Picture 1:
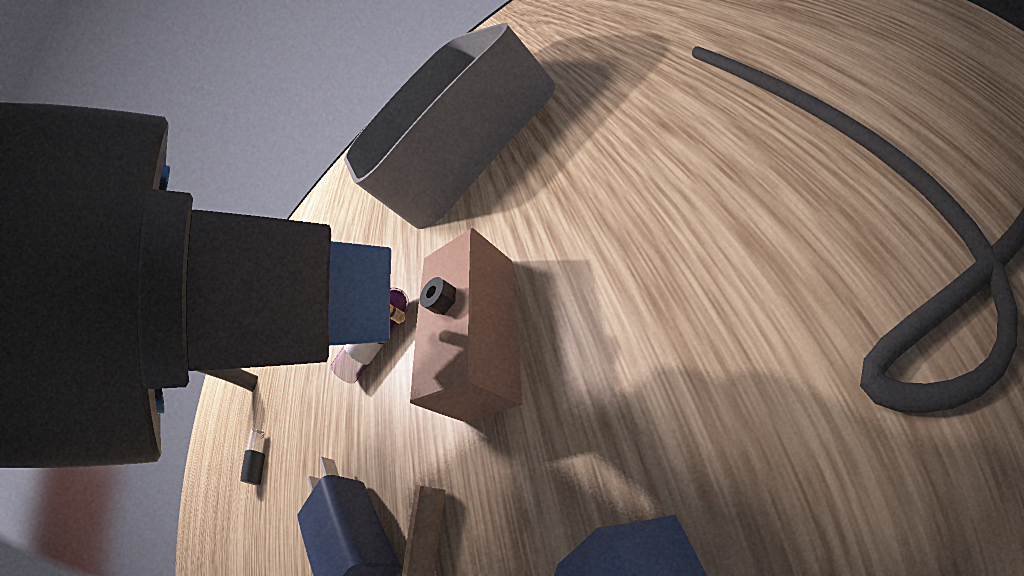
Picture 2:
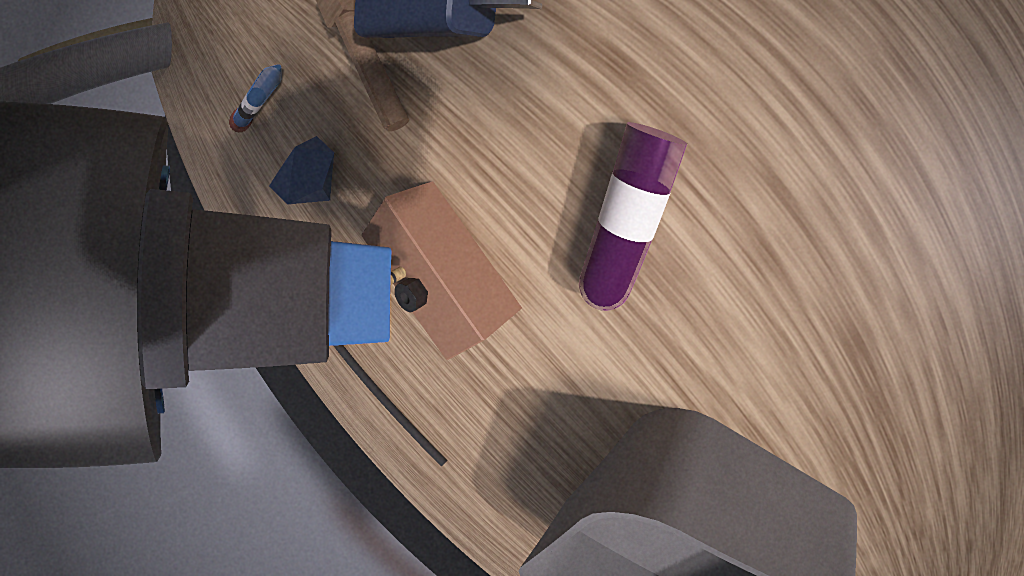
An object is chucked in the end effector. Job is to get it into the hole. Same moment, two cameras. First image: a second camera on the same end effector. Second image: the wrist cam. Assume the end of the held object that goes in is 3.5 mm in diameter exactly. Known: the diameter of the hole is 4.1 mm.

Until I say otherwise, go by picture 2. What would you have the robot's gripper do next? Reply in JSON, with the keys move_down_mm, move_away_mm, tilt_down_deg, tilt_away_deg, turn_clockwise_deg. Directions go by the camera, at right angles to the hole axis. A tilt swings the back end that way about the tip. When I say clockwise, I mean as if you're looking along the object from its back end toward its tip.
{"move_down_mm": 7.4, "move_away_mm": 8.9, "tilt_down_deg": -1, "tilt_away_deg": -3, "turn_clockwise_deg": 0}
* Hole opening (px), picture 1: (431, 291)
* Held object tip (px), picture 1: (402, 318)
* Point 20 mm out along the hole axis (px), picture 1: (376, 257)
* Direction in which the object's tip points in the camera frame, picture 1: [0.56, 0.47, 0.68]
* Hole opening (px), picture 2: (405, 298)
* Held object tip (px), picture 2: (403, 271)
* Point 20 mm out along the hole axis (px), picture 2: (355, 328)
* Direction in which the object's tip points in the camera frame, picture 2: [0.58, -0.44, 0.69]
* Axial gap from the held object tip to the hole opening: 1.7 mm
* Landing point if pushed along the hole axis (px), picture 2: (407, 269)
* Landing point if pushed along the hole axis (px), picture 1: (406, 321)
